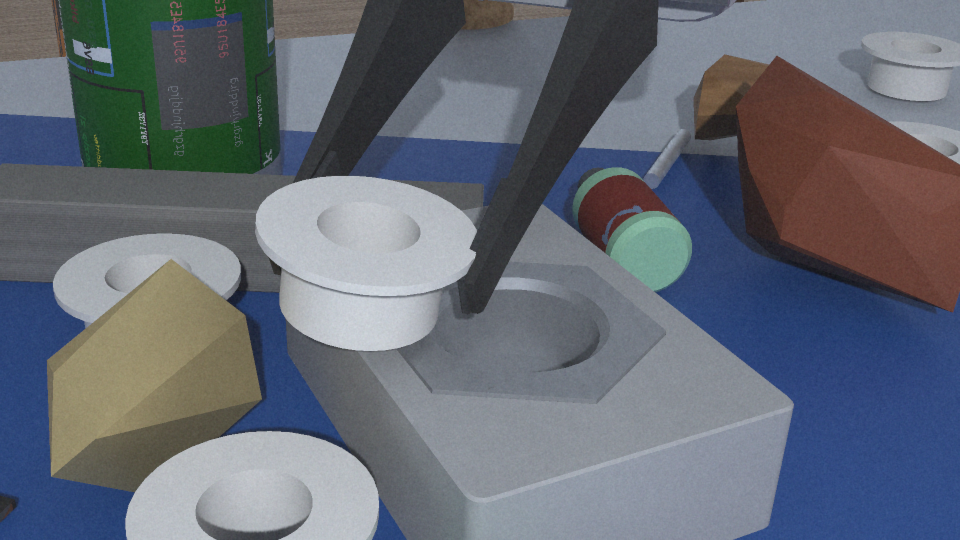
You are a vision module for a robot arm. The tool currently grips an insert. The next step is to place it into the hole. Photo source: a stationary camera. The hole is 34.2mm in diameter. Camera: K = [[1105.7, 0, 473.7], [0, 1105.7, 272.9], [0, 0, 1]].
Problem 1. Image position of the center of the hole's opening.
(517, 321)
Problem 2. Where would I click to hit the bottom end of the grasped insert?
(359, 304)
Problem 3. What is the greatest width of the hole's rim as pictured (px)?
165 px
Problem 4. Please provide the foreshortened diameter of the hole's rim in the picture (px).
84 px
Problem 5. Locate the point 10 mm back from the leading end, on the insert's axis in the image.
(364, 262)
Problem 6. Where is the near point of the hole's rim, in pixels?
(522, 366)
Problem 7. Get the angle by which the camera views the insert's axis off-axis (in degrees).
57°
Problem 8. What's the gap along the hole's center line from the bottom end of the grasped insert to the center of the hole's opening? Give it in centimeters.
0.4 cm
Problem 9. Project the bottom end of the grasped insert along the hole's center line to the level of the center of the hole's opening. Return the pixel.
(359, 322)
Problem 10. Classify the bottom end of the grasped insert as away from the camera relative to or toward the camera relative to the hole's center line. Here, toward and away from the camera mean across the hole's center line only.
Toward
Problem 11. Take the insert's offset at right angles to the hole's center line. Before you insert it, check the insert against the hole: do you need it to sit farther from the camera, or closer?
Farther
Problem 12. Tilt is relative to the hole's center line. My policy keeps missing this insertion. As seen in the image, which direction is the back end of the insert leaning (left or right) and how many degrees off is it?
Right, 7 degrees
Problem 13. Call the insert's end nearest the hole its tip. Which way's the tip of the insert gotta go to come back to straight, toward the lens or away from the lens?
Toward
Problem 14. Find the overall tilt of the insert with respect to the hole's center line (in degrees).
7°
